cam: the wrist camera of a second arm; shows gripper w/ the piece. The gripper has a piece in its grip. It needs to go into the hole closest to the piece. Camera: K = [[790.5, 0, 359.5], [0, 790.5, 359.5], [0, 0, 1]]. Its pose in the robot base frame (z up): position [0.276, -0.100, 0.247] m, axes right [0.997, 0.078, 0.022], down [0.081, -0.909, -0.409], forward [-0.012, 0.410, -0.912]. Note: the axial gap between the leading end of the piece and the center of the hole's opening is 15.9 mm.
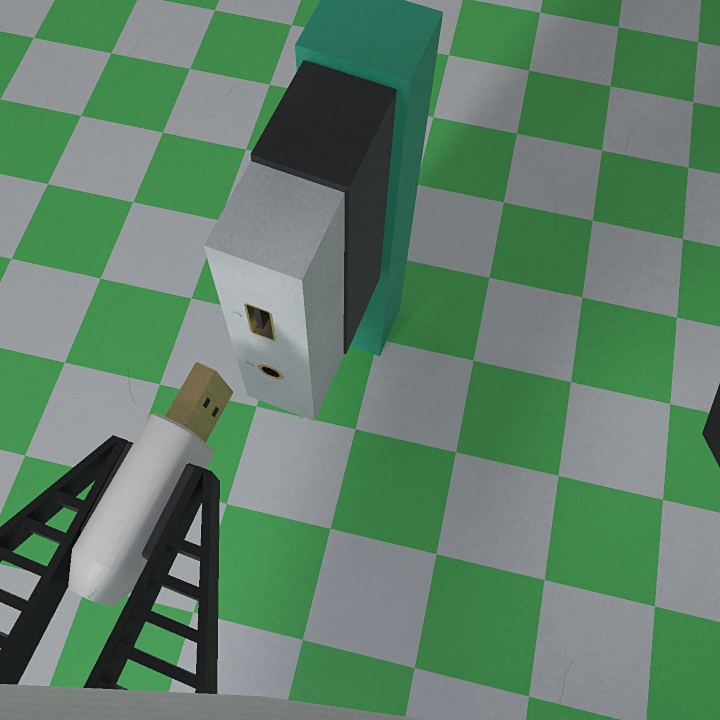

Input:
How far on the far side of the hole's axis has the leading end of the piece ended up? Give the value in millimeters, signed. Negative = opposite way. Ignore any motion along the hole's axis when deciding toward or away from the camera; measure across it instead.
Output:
-4
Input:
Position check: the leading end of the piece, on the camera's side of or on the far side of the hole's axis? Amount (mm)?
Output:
camera's side, 4 mm
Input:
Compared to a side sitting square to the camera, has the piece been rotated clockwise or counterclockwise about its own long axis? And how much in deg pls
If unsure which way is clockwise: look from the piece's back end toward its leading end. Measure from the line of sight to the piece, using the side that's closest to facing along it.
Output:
counterclockwise, 25°
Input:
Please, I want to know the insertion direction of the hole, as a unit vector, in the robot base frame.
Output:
[0.29, 0.96, 0.00]
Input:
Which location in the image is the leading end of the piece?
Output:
(215, 377)
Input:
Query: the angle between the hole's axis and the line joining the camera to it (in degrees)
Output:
68°
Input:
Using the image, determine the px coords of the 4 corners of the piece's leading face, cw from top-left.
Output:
(195, 361), (216, 369), (234, 392), (215, 383)
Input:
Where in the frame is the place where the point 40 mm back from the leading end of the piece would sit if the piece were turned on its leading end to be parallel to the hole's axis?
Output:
(113, 576)
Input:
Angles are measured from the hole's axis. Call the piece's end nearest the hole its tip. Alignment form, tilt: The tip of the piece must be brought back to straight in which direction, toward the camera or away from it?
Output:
The tip must be brought back 6° away from the camera.
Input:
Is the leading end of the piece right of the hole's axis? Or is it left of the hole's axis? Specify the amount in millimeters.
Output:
left, 3 mm
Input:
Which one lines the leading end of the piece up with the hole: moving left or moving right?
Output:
right
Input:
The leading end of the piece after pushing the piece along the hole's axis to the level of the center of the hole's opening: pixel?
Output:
(250, 308)
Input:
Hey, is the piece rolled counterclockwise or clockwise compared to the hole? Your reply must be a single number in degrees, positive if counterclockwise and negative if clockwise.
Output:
+7
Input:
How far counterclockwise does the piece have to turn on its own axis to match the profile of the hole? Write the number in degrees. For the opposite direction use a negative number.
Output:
-7
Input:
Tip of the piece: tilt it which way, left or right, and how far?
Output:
2° to the left
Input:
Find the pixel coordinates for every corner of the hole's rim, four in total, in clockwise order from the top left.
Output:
(246, 304), (269, 312), (274, 339), (252, 332)
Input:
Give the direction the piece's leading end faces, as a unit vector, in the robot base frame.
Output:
[0.36, 0.93, 0.10]
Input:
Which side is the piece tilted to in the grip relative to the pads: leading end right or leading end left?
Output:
right
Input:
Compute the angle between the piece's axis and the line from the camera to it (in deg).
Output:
79°
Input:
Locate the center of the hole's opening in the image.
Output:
(260, 322)
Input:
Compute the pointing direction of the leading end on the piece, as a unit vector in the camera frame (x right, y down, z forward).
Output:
[0.43, -0.85, 0.29]
